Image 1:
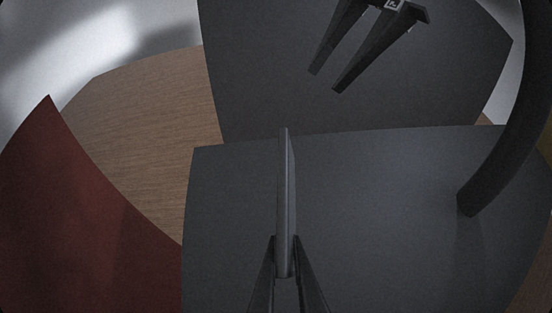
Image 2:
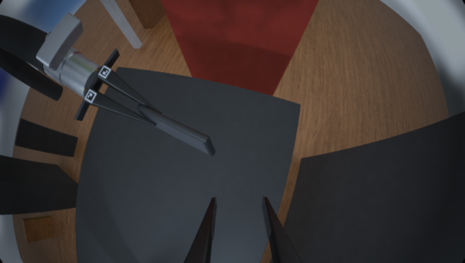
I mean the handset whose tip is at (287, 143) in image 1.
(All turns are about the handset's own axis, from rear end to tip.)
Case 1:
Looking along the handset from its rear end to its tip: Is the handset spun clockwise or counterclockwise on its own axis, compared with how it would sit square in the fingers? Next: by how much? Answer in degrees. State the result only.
12° counterclockwise
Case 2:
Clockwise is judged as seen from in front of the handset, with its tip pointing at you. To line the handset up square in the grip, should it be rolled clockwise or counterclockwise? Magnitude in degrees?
12° counterclockwise
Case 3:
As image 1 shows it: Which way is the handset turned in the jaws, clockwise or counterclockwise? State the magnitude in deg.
12° counterclockwise
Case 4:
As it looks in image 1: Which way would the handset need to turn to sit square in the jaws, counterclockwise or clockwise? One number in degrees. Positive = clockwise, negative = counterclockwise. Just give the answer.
12
